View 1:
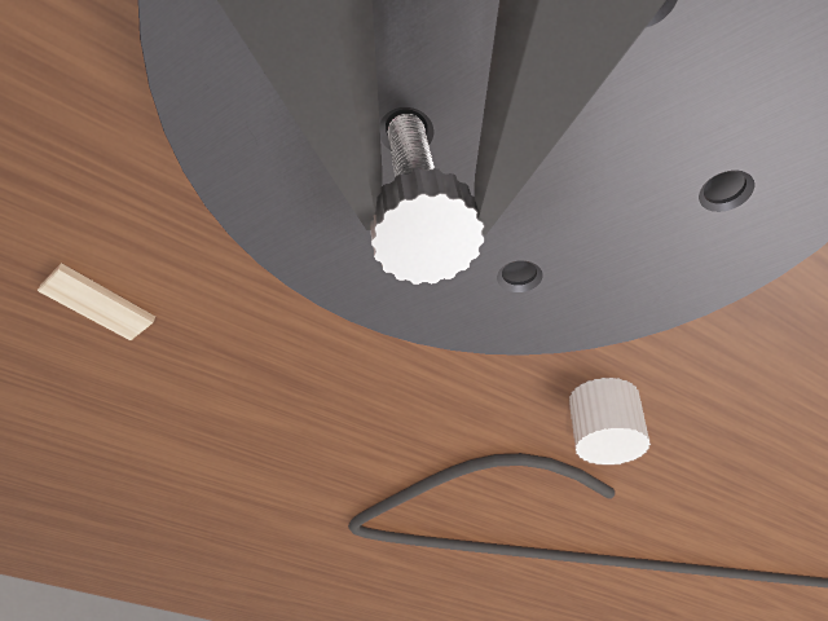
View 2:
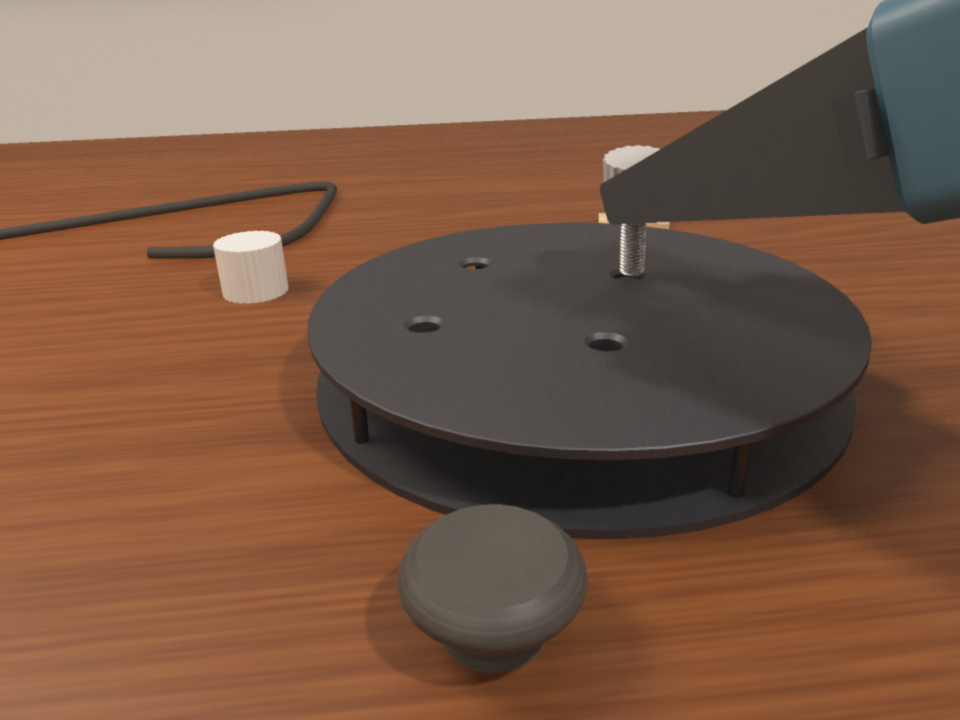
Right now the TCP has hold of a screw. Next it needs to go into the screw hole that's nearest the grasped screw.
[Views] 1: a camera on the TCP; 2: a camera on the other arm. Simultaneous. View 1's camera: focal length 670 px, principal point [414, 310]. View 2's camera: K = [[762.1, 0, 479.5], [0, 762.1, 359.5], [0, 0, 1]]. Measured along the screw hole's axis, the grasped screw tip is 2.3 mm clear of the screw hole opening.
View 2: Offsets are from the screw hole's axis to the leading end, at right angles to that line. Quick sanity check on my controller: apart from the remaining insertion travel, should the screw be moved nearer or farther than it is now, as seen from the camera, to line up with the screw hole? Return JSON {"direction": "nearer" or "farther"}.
{"direction": "farther"}
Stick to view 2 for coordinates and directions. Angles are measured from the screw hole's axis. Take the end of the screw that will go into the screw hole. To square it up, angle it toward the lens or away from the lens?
Toward the lens
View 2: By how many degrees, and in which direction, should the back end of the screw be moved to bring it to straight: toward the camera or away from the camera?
10°, away from the camera
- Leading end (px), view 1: [405, 129]
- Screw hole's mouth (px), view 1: [406, 131]
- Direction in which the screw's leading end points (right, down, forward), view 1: [-0.11, -0.69, 0.72]
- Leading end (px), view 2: [631, 270]
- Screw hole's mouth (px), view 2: [627, 274]
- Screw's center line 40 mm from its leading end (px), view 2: [635, 178]
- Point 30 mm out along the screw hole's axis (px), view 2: [632, 203]
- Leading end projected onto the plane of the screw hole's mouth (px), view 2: [631, 275]
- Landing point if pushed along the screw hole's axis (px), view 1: [406, 124]
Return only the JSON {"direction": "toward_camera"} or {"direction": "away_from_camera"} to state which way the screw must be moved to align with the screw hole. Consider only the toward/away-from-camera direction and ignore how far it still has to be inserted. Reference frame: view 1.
{"direction": "away_from_camera"}
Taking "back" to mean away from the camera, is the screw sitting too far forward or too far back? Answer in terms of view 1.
too far forward
